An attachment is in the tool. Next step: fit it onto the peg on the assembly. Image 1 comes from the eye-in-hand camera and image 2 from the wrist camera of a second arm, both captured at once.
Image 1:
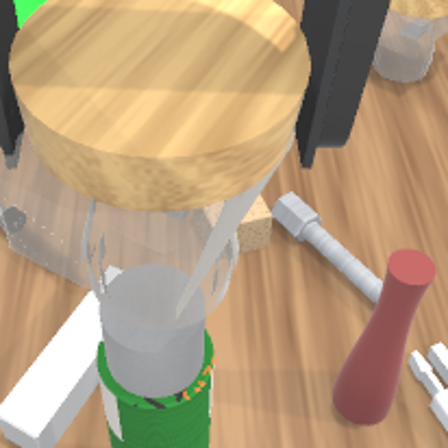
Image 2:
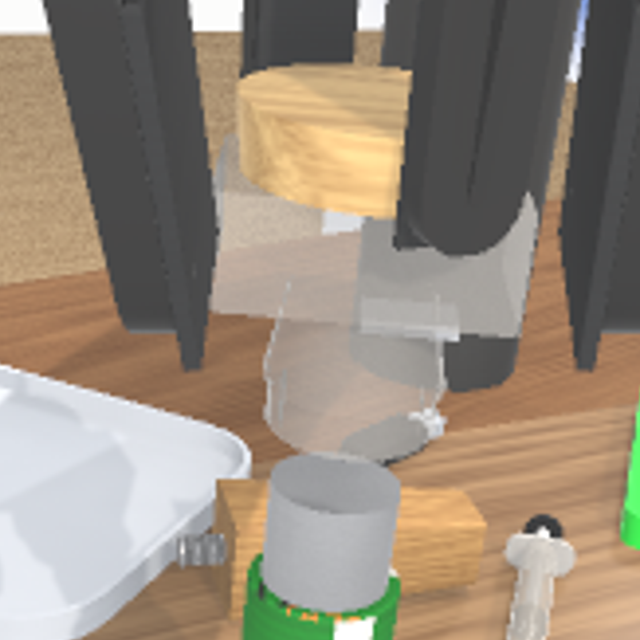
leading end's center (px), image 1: (159, 269)
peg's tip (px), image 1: (152, 305)
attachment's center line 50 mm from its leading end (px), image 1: (160, 88)
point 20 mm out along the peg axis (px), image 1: (149, 250)
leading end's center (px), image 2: (349, 421)
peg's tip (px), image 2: (336, 481)
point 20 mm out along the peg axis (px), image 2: (348, 382)
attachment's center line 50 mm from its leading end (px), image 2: (377, 145)
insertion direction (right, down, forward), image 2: [-0.12, 0.89, 0.43]
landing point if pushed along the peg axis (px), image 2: (341, 487)
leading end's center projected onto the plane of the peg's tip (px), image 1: (161, 306)
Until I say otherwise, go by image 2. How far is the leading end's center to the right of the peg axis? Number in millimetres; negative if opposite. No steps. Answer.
1.1
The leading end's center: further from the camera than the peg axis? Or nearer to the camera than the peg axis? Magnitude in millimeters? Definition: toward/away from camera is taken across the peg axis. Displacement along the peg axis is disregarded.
nearer, 1.8 mm
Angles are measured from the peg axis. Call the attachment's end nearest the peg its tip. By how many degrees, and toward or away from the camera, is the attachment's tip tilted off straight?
3 degrees, away from the camera.
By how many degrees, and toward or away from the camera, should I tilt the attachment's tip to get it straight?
3 degrees, toward the camera.
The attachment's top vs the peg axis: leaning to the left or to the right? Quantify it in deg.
left, 1°
